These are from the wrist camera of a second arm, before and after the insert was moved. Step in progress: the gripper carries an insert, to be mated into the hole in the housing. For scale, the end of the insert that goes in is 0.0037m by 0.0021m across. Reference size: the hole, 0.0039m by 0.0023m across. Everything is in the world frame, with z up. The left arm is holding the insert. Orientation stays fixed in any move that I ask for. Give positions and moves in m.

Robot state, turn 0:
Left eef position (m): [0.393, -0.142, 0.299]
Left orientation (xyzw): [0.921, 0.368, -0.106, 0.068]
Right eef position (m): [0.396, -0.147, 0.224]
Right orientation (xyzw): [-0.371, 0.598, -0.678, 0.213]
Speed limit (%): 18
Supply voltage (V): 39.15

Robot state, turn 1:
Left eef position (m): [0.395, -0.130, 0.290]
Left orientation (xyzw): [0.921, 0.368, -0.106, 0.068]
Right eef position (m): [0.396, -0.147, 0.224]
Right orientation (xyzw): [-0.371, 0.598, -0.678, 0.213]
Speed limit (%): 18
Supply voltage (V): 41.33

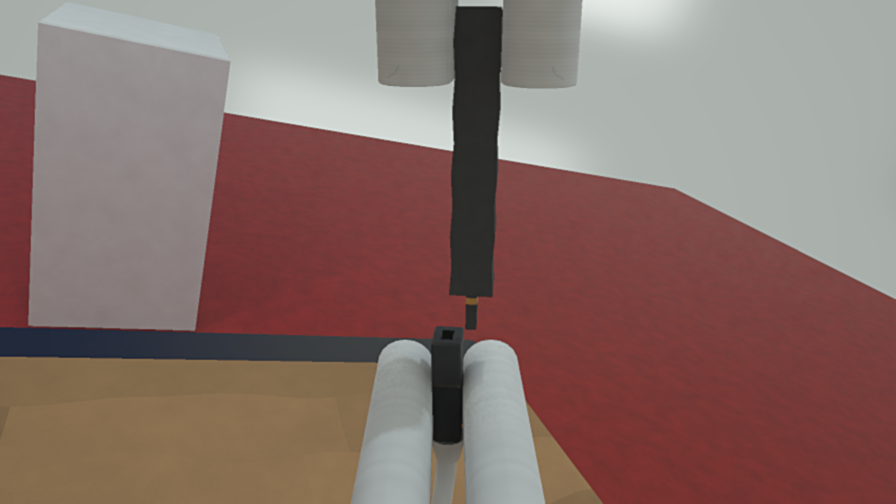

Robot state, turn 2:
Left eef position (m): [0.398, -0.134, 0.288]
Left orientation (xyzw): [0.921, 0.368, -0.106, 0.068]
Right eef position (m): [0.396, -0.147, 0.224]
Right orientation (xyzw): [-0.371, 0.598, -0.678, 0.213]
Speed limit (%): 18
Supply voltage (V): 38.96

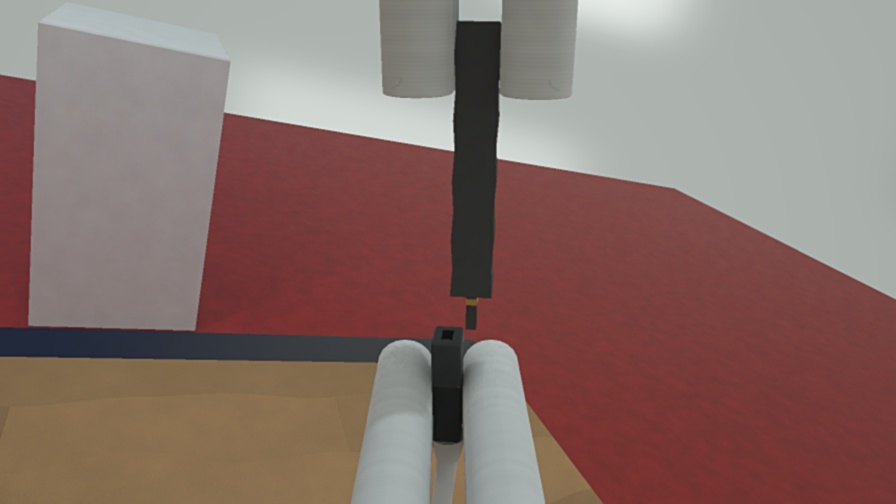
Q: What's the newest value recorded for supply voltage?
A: 38.96 V
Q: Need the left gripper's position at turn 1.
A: [0.395, -0.130, 0.290]
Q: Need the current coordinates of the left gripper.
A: [0.398, -0.134, 0.288]
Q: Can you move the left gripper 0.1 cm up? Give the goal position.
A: [0.398, -0.134, 0.289]
